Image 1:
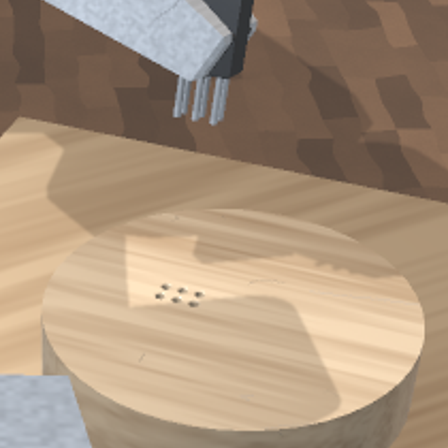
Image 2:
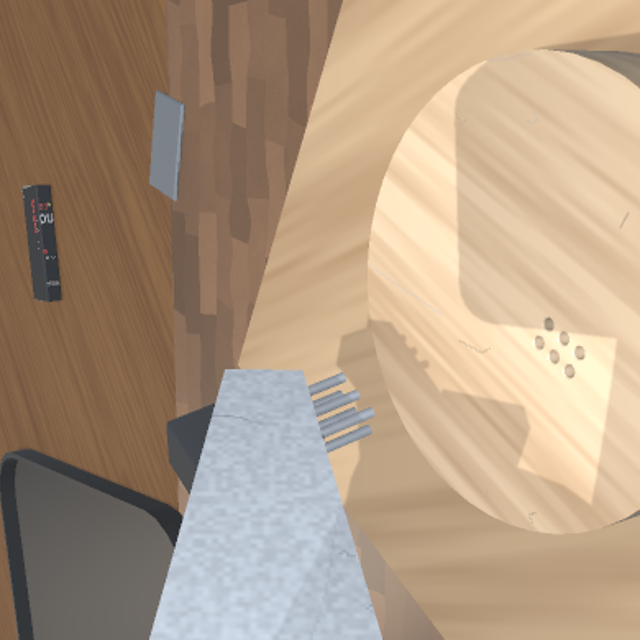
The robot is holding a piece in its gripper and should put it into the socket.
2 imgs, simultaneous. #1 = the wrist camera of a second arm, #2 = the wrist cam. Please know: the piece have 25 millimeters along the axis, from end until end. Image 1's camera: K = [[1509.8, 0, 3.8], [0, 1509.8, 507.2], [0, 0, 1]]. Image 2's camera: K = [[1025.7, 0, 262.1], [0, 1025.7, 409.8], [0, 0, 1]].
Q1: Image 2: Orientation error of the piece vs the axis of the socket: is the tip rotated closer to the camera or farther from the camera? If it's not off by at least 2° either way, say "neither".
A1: closer
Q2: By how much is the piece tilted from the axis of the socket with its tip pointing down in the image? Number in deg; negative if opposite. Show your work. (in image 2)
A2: Tip at (356, 403)
20 mm back along its center line: (223, 458)
If it were straight, that would be at (227, 429)
The difference has a component of 29.0 px down in the image
At about 7.98 px/mm, that's 29.0 / 7.98 = 3.6 mm
Its tail end leans asin(3.6 / 20) = 10° that way, so its tip points up in the image
Answer: -10
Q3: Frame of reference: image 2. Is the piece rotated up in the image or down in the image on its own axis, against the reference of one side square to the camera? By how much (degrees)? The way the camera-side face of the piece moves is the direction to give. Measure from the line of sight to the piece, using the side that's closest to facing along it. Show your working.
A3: Across its tip, its midline runs from (340, 383) to (372, 423)
Square to the camera, that would run from (344, 375) to (367, 430)
So it's rolled about 35° up in the image
Answer: 35° up
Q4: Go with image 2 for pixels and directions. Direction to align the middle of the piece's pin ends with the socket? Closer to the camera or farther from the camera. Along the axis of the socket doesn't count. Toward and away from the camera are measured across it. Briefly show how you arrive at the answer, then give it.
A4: Image 2: tip at (356, 403), socket at (558, 347)
Image 1: tip at (198, 118), socket at (180, 294)
Let g be the gap along the axis, d the offset away from image 2's camera, and s the offset downward in image 2
s ≈ 2.2 mm
In image 2 it looks 26.7 mm out along the axis: 0.68 g + 0.74 d - 0.01 s = 26.7
In image 1 it looks 1.0 mm across the axis (right is positive): 0.87 d - 0.49 s = 1.0
Solving: g = 36.7 mm, d = 2.4 mm
Answer: closer
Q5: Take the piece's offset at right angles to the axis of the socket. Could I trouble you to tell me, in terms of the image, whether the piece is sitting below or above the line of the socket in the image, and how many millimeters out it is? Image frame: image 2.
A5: Below, 2.2 mm
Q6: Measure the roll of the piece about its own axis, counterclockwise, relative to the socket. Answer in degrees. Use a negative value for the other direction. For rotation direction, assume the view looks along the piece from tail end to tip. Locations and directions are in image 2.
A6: -1
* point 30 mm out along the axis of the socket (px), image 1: (189, 159)
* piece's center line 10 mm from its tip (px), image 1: (206, 62)
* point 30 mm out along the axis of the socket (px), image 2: (403, 377)
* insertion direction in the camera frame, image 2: [0.84, -0.16, 0.51]
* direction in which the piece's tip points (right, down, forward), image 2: [0.87, -0.35, 0.33]
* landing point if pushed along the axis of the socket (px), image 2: (548, 364)
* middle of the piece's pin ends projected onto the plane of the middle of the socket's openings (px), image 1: (186, 286)
